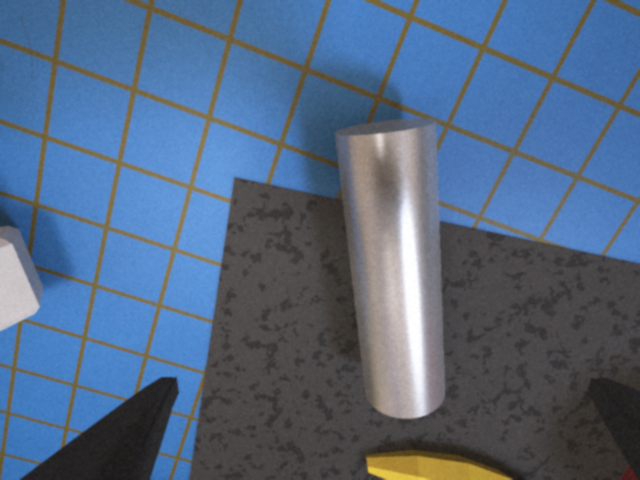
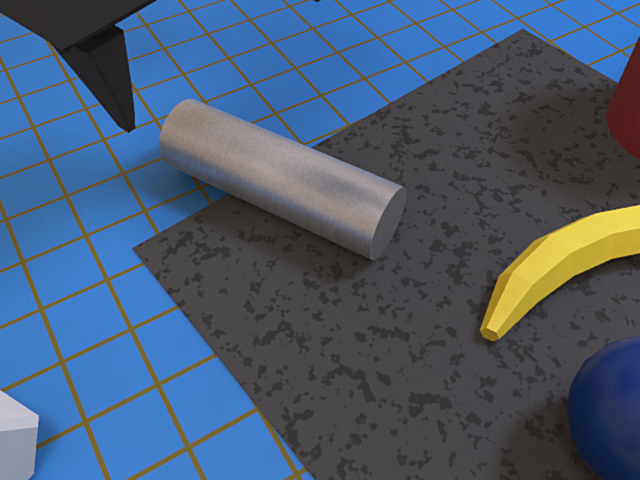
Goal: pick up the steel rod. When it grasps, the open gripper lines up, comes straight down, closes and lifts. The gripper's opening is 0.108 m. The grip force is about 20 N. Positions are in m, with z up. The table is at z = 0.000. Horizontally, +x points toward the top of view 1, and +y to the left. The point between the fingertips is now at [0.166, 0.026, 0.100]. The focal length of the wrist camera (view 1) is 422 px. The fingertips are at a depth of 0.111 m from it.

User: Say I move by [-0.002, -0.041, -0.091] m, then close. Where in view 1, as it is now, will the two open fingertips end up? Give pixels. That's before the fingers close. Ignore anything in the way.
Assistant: [327, 256] and [559, 256]

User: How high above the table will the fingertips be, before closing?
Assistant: 0.010 m

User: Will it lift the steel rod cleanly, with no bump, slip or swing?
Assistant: Yes

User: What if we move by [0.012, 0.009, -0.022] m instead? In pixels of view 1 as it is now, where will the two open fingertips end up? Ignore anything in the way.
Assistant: [165, 303] and [524, 304]

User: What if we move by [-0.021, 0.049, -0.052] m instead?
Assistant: [103, 338] and [375, 339]

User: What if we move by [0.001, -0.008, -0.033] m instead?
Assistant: [232, 315] and [554, 316]

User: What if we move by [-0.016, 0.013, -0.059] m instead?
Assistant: [195, 317] and [460, 318]

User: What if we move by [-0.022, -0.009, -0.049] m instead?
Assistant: [248, 344] and [524, 345]

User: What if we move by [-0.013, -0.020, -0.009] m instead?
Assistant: [259, 400] and [626, 401]

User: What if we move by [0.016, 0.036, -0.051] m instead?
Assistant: [117, 254] and [416, 255]

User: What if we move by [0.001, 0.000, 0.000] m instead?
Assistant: [177, 381] and [589, 382]
